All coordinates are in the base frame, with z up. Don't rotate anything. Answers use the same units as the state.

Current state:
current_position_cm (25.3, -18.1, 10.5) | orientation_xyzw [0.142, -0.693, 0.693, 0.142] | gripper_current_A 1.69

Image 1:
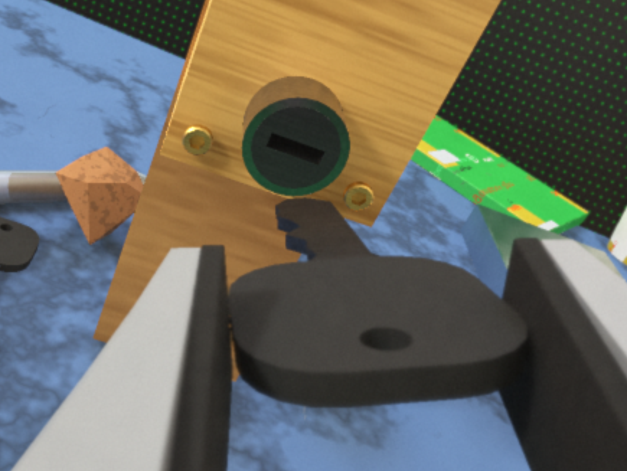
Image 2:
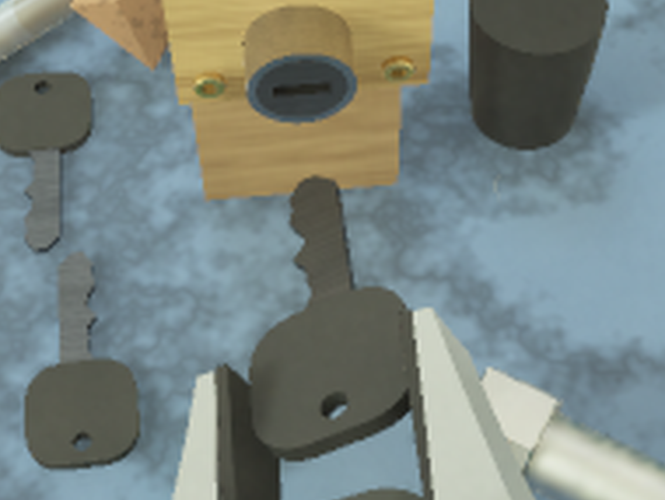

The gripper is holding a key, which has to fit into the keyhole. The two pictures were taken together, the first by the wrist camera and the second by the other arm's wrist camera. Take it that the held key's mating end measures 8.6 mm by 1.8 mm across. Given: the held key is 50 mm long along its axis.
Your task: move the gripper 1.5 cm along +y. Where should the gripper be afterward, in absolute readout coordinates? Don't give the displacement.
(25.3, -16.6, 10.5)
